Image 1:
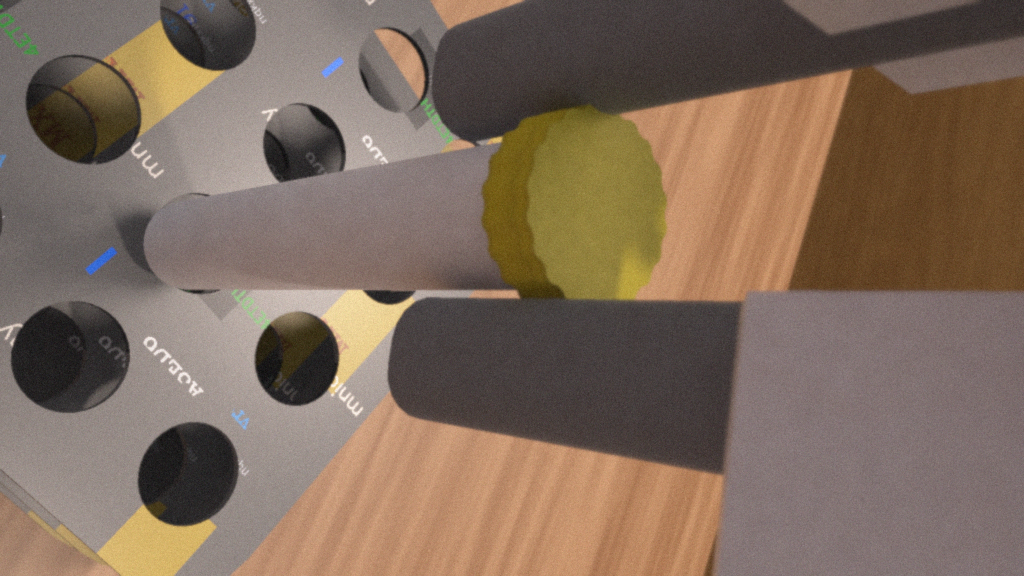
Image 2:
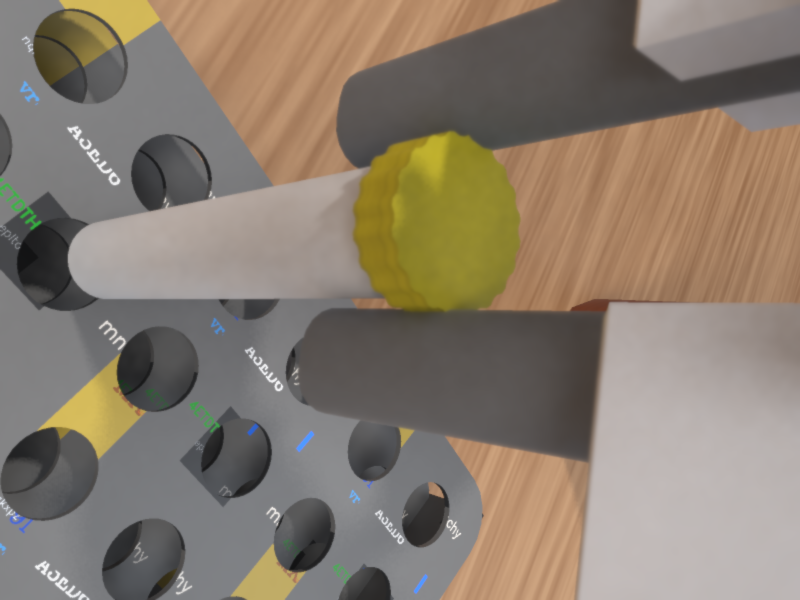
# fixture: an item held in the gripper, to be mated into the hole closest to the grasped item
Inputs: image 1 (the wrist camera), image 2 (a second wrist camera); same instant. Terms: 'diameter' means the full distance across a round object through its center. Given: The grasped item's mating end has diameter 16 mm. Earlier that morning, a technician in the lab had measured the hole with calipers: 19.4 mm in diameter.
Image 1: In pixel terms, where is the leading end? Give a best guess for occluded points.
(186, 245)
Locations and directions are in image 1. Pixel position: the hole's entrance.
(200, 243)
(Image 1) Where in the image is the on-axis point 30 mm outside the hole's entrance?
(274, 230)
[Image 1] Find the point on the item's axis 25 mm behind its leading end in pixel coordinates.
(247, 240)
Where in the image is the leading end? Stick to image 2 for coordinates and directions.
(106, 260)
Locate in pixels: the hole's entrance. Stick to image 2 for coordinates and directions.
(66, 264)
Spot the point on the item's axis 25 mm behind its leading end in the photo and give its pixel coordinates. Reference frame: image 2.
(158, 255)
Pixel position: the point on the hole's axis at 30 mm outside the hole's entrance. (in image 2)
(123, 264)
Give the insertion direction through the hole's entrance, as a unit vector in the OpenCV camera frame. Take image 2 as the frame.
[-0.66, -0.04, 0.75]
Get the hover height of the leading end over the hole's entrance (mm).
7.0
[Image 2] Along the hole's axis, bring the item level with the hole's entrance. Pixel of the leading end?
(93, 260)
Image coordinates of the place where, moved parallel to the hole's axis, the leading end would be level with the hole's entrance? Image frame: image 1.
(171, 248)
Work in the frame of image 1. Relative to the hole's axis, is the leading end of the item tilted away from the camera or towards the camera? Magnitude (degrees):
1 degree away
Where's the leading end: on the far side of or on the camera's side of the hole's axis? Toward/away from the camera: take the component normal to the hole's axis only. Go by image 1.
Camera's side
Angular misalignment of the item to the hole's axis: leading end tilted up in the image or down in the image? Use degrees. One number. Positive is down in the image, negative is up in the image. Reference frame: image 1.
-2
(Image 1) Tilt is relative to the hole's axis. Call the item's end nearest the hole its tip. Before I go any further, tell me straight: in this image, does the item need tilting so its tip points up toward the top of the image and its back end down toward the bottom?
No
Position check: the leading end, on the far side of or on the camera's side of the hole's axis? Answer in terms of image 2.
Far side
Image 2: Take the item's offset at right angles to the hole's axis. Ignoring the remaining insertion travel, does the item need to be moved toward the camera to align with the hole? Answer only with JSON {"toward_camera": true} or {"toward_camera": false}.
{"toward_camera": true}
